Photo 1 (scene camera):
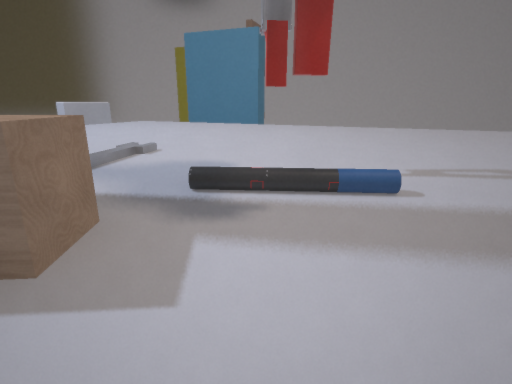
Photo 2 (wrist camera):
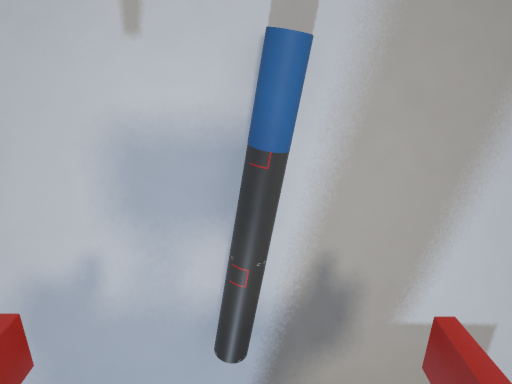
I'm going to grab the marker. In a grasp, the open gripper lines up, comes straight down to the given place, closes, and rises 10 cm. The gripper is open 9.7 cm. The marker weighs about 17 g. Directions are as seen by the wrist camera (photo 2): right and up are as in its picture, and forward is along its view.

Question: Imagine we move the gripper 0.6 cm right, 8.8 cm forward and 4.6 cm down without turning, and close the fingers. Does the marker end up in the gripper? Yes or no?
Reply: No
